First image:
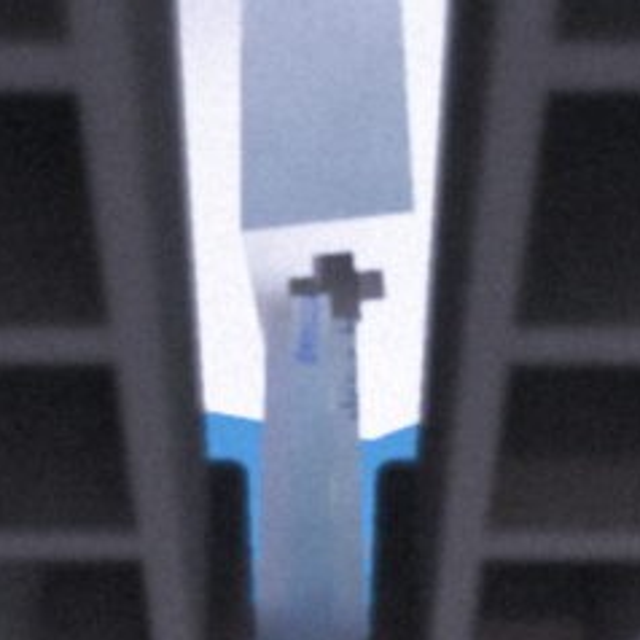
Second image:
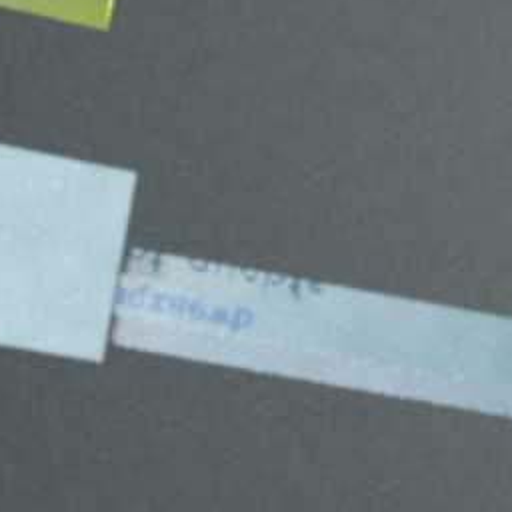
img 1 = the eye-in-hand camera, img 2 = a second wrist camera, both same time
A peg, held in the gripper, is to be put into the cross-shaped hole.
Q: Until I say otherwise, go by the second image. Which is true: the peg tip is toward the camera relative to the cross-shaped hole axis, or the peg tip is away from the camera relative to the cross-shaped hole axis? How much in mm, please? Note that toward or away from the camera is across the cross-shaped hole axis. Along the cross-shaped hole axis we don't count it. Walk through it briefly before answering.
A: The second image: tip at [122, 296], cross-shaped hole at [117, 264]
The first image: tip at [311, 333], cross-shaped hole at [337, 289]
Let g be the gap along the axis, d the offset away from the second image's camera, and s the offset downward in the second image
s ≈ 2.4 mm
In the second image it looks 0.8 mm out along the axis: 1.0 g - 0.02 d = 0.8
In the first image it looks 3.4 mm out along the axis: 0.69 g + 0.72 d + 0.04 s = 3.4
Solving: g = 0.9 mm, d = 3.8 mm
Answer: away, 3.8 mm
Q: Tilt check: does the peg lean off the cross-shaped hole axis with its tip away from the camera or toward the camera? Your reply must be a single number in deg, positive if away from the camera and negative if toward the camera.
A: 14
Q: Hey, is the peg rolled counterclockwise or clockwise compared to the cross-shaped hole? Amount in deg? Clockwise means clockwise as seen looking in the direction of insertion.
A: clockwise, 5°
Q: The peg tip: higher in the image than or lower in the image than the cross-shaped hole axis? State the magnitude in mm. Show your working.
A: Tip at [122, 296], cross-shaped hole at [117, 264]
Gap along the axis ≈ 0.9 mm
Pushed straight in, it lands at [111, 294]
Its miss has a component of 30.9 px down in the image
Scale that way ≈ 13.11 px/mm
Offset = 30.9 / 13.11 = 2.4 mm
Answer: lower, 2.4 mm
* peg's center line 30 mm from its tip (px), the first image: [311, 557]
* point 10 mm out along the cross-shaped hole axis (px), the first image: [340, 381]
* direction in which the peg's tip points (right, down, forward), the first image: [0.00, -0.70, 0.71]
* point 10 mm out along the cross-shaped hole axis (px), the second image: [250, 289]
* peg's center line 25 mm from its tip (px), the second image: [441, 355]
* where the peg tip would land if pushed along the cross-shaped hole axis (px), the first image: [311, 325]
